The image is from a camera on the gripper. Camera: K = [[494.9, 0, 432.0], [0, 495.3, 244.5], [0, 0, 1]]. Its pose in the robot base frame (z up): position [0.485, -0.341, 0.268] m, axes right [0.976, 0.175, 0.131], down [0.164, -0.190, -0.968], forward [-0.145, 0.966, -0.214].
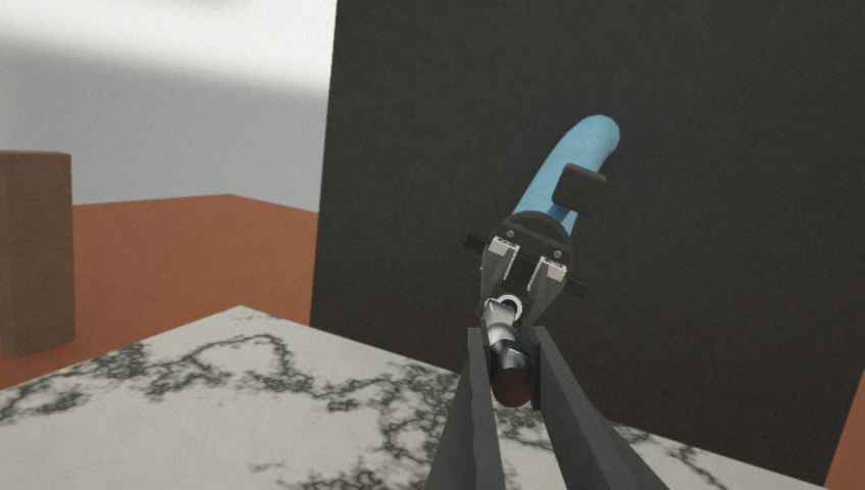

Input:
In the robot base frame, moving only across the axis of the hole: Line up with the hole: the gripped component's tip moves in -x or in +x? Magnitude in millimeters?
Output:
+x, 7.1 mm
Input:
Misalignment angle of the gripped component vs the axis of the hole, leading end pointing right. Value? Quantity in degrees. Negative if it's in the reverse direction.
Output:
-4
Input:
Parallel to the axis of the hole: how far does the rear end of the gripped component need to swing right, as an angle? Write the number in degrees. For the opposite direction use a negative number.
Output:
-4
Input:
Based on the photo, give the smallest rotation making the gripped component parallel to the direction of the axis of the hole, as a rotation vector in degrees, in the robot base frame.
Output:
[-17, -3, -7]
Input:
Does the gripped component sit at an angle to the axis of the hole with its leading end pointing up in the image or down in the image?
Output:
Up
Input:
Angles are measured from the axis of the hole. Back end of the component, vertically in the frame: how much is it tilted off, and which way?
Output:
18°, down
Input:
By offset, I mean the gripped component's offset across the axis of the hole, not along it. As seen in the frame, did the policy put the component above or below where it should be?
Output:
Above
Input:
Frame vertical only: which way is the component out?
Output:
Toward the top
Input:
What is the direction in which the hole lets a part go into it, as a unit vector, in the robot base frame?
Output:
[0.00, 0.94, -0.34]
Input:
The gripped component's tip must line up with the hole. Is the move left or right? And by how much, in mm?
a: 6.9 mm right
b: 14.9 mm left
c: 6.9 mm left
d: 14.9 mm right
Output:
a
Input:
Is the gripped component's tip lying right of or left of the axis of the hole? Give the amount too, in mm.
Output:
Left, 6.9 mm
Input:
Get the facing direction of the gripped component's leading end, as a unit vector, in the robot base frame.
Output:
[-0.13, 0.99, -0.05]
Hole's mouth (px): (508, 308)
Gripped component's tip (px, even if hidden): (491, 304)
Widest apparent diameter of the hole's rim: 18 px
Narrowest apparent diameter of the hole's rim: 17 px
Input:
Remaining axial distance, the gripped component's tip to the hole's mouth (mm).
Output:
Unclear from nearly end-on: about 0 to 17 mm. A look from the side would settle it.
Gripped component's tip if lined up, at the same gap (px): (508, 308)
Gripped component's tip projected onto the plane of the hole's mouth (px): (491, 305)
